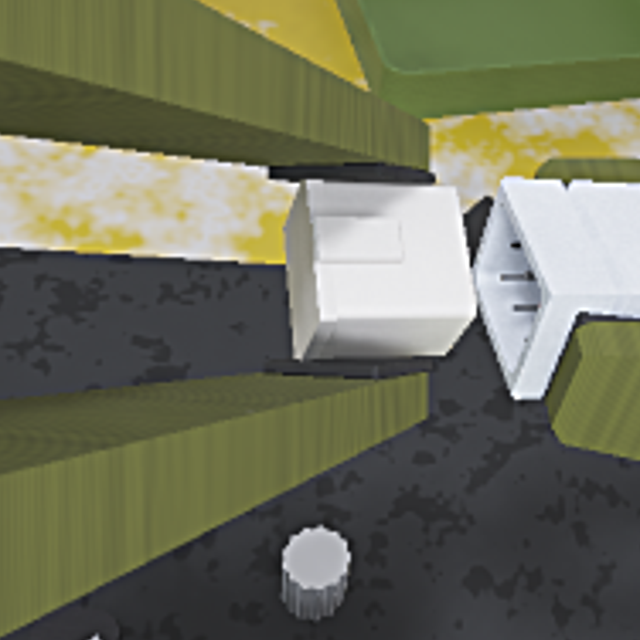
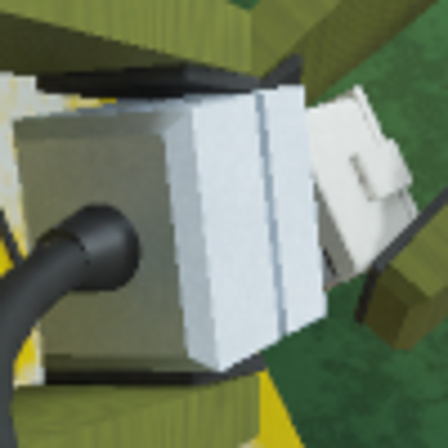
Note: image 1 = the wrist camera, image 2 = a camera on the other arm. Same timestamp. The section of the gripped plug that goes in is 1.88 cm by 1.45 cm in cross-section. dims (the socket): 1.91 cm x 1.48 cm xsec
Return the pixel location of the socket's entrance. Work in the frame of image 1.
(506, 286)
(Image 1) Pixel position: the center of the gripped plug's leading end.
(450, 271)
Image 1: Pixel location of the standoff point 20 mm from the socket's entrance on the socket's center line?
(357, 285)
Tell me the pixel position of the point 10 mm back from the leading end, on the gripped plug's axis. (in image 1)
(376, 270)
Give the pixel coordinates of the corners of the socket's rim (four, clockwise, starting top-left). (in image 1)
(501, 197), (543, 295), (511, 377), (474, 278)
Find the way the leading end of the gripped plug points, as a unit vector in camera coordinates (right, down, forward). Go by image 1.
[0.91, 0.02, 0.42]
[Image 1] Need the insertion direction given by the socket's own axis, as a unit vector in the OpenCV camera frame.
[0.91, 0.02, 0.41]
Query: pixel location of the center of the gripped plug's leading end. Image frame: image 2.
(270, 218)
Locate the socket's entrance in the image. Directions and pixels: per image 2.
(234, 203)
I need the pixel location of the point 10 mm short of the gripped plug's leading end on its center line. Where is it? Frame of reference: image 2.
(310, 202)
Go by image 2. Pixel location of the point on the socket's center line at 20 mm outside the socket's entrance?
(317, 175)
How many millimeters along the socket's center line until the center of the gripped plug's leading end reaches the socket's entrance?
7 mm
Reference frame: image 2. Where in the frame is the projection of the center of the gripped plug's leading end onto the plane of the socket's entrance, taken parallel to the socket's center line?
(238, 230)
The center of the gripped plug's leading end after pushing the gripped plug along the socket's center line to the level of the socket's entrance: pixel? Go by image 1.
(500, 271)
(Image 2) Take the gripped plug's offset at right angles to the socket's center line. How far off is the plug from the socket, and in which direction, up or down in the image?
3 mm down
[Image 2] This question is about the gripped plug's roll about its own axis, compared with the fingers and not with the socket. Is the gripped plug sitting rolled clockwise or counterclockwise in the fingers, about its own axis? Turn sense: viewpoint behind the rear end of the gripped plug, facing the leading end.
counterclockwise
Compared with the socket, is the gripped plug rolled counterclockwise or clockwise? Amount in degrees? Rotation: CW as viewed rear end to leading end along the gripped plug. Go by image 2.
21° clockwise
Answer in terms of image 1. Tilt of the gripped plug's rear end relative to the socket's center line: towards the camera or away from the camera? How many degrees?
0°
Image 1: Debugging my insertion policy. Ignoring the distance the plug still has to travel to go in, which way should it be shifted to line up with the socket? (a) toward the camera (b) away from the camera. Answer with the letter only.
a
